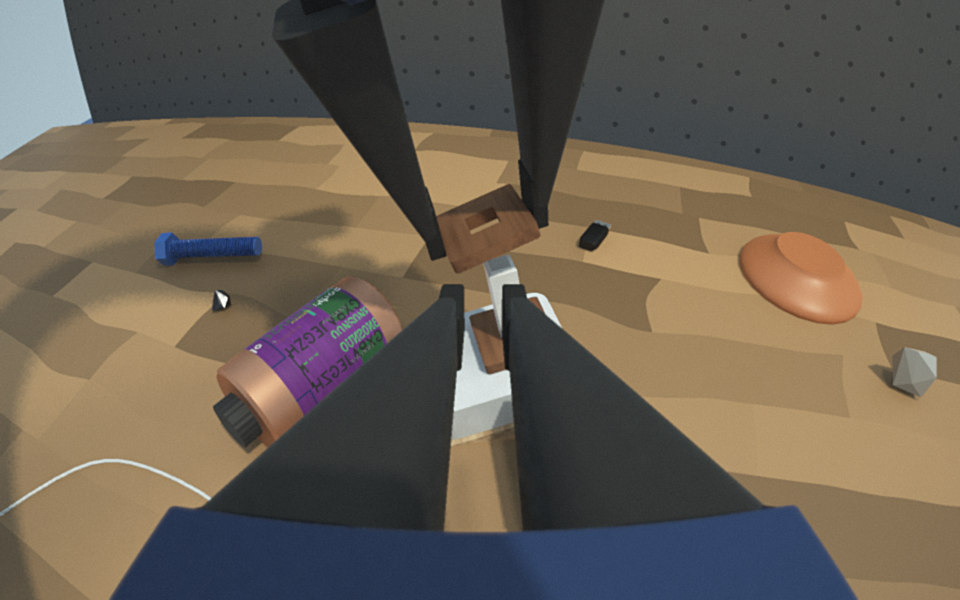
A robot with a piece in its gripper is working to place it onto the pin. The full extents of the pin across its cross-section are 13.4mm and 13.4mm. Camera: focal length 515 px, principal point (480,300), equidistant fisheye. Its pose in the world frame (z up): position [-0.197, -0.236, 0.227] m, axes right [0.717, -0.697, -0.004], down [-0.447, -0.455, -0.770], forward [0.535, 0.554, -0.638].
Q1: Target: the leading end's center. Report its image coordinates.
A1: (487,232)
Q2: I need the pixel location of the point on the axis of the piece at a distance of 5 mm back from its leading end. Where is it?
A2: (483,223)
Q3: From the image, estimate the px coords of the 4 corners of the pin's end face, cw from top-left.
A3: (487,260), (505,255), (511,266), (491,271)
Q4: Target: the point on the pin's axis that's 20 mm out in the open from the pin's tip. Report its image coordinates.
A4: (491,228)
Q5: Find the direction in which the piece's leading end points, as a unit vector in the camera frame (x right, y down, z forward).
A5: [0.33, 0.68, 0.65]
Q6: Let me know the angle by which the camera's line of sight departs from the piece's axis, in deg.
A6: 56°
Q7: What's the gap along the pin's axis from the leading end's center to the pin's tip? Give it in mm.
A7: 18 mm
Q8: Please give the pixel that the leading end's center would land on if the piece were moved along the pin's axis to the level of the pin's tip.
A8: (493,262)
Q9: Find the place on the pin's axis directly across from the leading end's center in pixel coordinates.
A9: (492,232)
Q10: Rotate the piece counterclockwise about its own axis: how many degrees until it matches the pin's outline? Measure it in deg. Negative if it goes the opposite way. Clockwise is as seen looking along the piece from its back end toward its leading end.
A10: -1
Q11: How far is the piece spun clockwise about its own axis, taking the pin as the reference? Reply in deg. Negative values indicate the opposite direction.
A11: -1
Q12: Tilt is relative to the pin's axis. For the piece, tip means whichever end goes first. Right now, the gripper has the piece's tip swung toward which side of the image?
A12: Right
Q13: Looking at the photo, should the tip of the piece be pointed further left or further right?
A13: It should be pointed further left.
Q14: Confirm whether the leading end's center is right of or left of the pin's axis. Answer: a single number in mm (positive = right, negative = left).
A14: -2
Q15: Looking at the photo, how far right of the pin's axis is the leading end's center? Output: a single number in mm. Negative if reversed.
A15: -2
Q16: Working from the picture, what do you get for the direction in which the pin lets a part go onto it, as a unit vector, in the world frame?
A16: [0.16, -0.09, -0.98]
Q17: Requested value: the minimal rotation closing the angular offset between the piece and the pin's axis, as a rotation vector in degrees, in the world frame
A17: [5, 8, 0]
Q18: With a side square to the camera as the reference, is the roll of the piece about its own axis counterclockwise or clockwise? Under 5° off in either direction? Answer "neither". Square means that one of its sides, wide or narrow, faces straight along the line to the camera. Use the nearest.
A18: neither
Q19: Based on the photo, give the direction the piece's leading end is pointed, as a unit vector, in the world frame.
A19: [0.29, -0.18, -0.94]
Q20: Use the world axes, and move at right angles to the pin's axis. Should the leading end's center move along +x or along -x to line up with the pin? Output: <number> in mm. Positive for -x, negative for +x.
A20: -1
